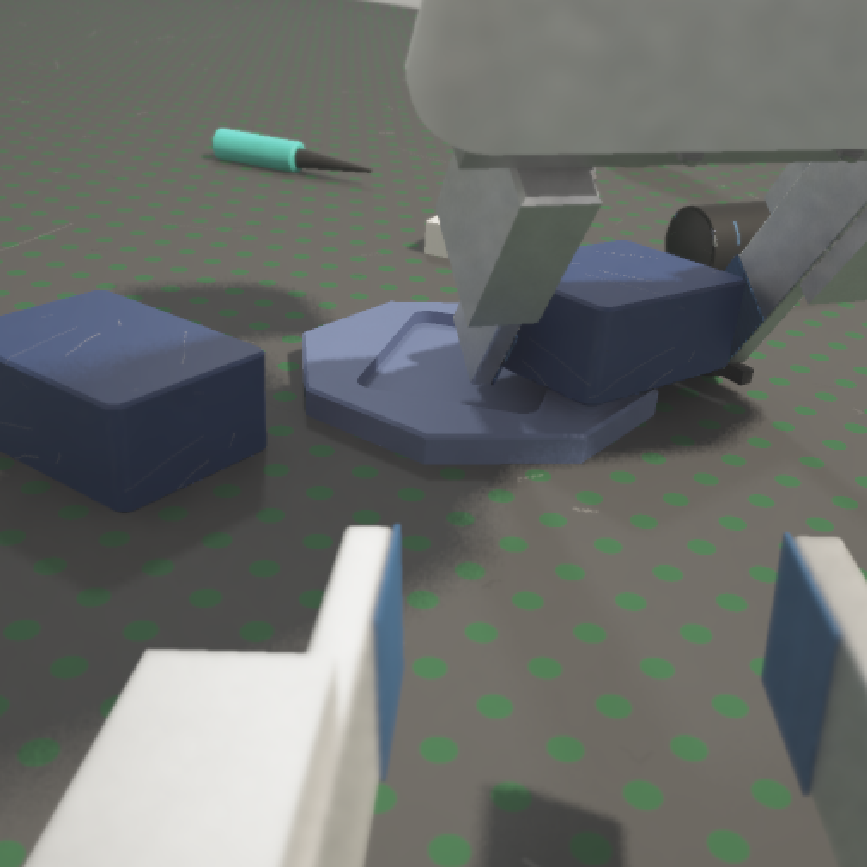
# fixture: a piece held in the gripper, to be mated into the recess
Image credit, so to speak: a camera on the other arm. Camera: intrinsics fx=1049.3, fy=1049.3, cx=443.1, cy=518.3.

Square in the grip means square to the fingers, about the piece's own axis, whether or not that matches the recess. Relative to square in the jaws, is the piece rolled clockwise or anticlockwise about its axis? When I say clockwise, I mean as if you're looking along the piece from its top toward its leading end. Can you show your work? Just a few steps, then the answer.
Across its leading end, its midline runs from [545, 336] to [662, 386]
Square in the fingers, that would run from [569, 334] to [637, 390]
So it's rolled about 23° anticlockwise
Answer: Anticlockwise
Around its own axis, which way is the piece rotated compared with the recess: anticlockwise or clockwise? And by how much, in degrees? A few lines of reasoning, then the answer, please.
Across its leading end, its midline runs from [545, 336] to [662, 386]
Matched to the recess, that would run from [524, 347] to [679, 373]
So it's rolled about 35° clockwise
Answer: 35 deg clockwise
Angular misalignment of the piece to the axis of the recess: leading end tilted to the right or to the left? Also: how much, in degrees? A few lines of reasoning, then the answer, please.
Leading end at [601, 360]
20 mm back along its center line: [614, 282]
If it were straight, that would be at [612, 283]
The difference has a component of 1.3 px to the right
At about 4.14 px/mm, that's 1.3 / 4.14 = 0.3 mm
Its top leans asin(0.3 / 20) = 1° that way, so its leading end points to the left
Answer: 1 deg left
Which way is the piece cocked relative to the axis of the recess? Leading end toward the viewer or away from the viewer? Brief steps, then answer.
If it were straight, the piece would be seen about 69° from end-on
It's seen about 71° from end-on
Its top leans 71 - 69 = 2° away from the viewer, so its leading end points toward the viewer
Answer: Toward
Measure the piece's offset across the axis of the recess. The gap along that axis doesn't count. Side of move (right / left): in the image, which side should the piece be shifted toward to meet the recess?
Left
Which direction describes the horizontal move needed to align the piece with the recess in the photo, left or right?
Left
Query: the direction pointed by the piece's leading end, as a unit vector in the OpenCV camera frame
[-0.09, 0.87, 0.48]
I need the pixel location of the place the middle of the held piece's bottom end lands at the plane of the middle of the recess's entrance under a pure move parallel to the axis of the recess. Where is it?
[600, 367]
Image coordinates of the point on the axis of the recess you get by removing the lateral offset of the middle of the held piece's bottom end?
[471, 349]
